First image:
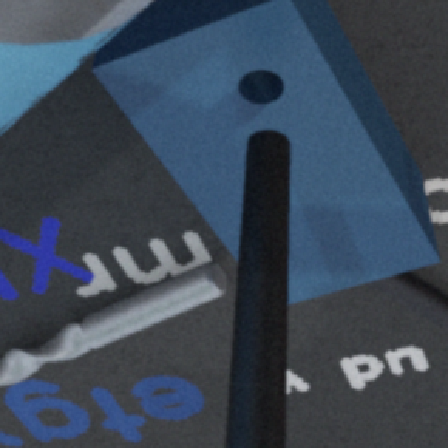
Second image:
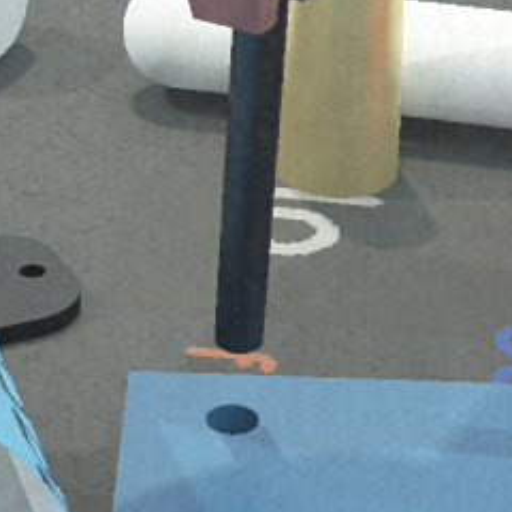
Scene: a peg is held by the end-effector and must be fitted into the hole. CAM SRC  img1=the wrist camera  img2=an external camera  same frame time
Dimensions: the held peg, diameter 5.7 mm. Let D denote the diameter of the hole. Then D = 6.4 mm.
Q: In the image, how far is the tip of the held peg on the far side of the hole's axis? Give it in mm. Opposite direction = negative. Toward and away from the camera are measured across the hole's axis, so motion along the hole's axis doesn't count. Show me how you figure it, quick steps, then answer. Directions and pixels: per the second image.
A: The second image: leading end at (238, 341), hole at (232, 419)
The first image: leading end at (268, 143), hole at (261, 87)
Let g be the gap along the axis, d the offset away from the second image's camera, and s the offset to the right in the second image
s ≈ 0.4 mm
In the second image it looks 9.0 mm out along the axis: 0.83 g + 0.56 d = 9.0
In the first image it looks 0.9 mm across the axis (right is positive): 0.9 d + 0.43 s = 0.9
Solving: g = 10.3 mm, d = 0.8 mm
Answer: 0.8

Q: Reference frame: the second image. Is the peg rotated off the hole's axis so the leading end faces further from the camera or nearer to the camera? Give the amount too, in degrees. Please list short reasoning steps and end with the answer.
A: If it were straight, the peg would be seen about 58° from end-on
It's seen about 54° from end-on
Its tail end leans 58 - 54 = 4° nearer to the camera, so its leading end points further from the camera
Answer: Further, 4°

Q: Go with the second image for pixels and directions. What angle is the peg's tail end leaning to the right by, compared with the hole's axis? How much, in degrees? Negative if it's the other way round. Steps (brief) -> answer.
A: Leading end at (238, 341)
30 mm back along its center line: (254, 111)
If it were straight, that would be at (246, 102)
The difference has a component of 7.9 px to the right
At about 9.41 px/mm, that's 7.9 / 9.41 = 0.8 mm
Its tail end leans asin(0.8 / 30) = 2° that way, so its leading end points to the left
Answer: 2
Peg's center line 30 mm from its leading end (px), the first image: (258, 381)
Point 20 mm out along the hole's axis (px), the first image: (262, 204)
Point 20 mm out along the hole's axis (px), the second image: (237, 272)
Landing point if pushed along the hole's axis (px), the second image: (236, 415)
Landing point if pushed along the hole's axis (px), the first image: (267, 87)
